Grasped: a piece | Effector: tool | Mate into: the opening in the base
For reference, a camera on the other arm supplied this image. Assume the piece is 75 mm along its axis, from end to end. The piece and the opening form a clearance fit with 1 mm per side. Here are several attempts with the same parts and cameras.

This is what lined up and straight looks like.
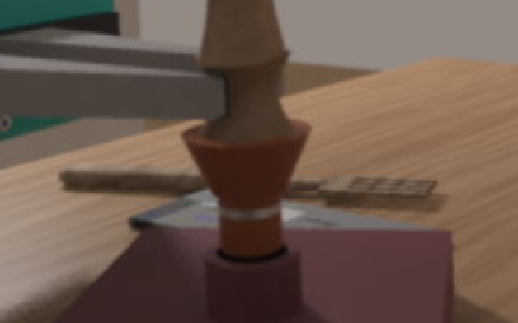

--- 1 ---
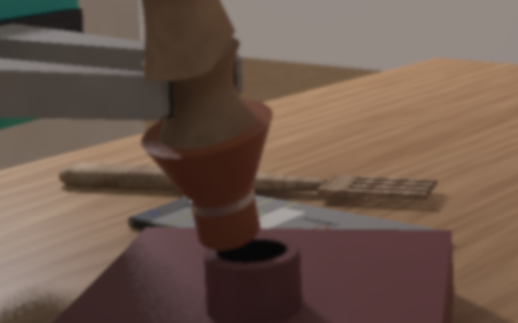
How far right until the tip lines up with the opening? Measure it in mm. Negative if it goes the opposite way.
4.6
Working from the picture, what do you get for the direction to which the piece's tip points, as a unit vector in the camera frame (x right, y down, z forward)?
[0.17, 0.96, 0.21]

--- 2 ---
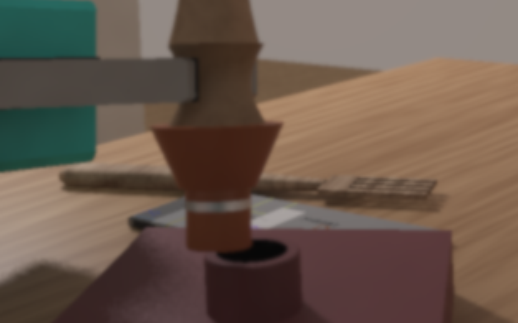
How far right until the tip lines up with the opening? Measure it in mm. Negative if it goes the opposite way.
7.0
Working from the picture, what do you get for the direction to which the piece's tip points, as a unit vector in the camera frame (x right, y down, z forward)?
[0.03, 0.99, -0.14]

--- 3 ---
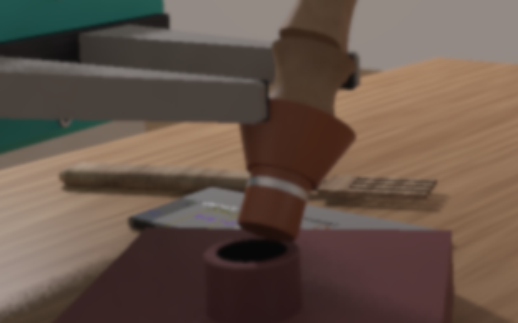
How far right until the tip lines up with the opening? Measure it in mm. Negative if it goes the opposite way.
-3.3
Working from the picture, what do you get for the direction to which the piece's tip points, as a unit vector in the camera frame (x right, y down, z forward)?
[-0.24, 0.85, -0.47]

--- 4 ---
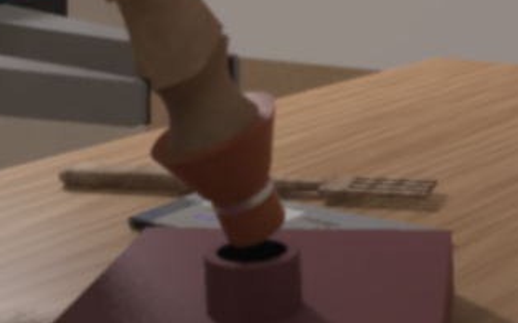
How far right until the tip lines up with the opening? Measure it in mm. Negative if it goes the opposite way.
-1.3
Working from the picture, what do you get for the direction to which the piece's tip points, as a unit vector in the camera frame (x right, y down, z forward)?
[0.36, 0.91, 0.21]

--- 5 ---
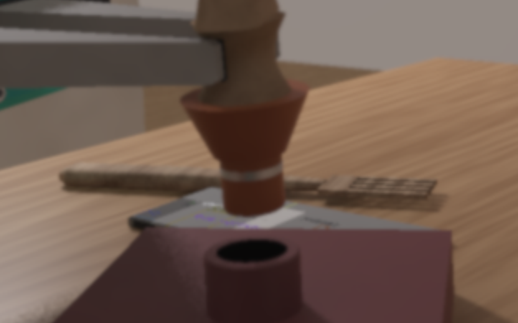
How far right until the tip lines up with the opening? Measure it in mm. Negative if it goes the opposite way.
-1.0
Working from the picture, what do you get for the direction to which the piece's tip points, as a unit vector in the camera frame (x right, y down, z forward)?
[0.08, 0.99, 0.08]
